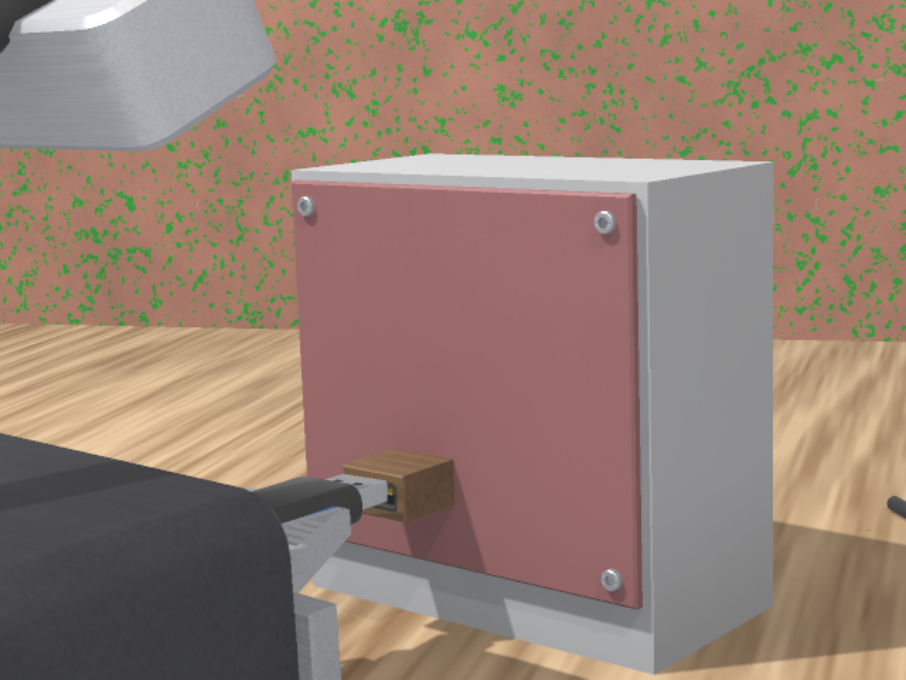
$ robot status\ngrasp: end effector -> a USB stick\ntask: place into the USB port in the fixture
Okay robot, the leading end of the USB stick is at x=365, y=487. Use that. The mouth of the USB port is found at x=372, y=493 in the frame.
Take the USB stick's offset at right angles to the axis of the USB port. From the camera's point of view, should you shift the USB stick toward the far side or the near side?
The far side
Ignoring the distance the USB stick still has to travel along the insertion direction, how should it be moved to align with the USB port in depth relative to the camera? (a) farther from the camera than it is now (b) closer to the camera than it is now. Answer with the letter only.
a
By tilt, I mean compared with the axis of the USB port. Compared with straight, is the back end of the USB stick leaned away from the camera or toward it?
Toward the camera
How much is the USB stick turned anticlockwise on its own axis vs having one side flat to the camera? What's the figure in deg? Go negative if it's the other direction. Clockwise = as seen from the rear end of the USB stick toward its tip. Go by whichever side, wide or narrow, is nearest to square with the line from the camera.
-21
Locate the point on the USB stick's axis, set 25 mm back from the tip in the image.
x=286, y=513
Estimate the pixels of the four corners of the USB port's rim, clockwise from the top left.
x=351, y=478, x=393, y=486, x=394, y=509, x=352, y=500
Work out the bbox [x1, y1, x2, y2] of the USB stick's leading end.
[342, 473, 388, 501]
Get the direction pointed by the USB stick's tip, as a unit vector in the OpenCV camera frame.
[0.58, -0.13, 0.80]
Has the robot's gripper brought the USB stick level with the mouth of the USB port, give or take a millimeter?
no
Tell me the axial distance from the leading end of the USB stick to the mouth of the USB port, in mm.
3.9 mm
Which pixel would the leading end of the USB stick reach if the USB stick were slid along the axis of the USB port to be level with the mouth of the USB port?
x=377, y=483
